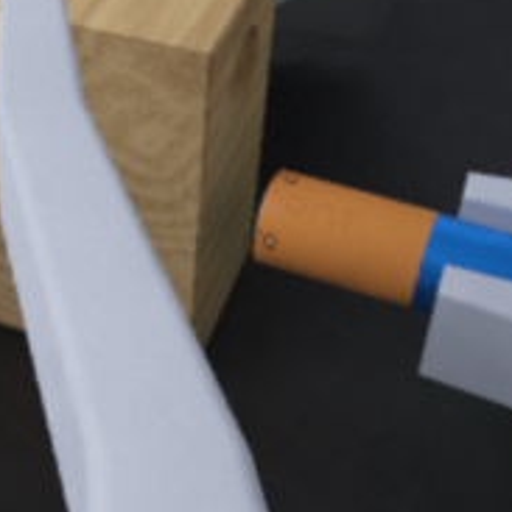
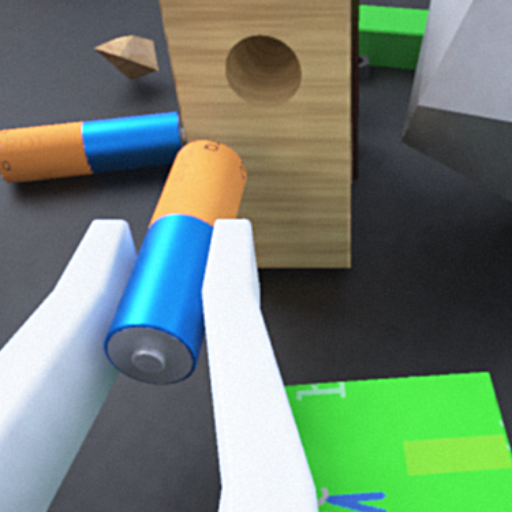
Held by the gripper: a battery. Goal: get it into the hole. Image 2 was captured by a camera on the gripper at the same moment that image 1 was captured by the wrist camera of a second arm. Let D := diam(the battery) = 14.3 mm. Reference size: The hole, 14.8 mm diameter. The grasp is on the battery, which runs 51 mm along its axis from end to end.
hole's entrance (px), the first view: (243, 72)
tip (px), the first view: (267, 215)
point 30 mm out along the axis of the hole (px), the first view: (446, 118)
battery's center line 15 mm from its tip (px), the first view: (366, 243)
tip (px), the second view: (211, 170)
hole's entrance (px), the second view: (263, 72)
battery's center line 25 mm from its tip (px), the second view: (184, 250)
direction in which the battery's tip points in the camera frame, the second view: [0.06, -0.72, 0.69]
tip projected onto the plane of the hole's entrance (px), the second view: (217, 147)
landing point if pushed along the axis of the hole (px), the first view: (213, 201)
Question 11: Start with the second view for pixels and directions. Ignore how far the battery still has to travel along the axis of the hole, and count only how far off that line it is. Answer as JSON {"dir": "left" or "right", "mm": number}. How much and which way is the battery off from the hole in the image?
{"dir": "left", "mm": 5.8}
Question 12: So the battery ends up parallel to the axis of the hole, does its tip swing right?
no
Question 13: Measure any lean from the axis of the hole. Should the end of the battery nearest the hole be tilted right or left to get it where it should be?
left
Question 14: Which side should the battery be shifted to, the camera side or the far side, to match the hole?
The camera side, 19.2 mm.
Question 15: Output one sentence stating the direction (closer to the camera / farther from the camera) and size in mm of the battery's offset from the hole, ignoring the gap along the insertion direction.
The battery is 19.2 mm farther from the camera.
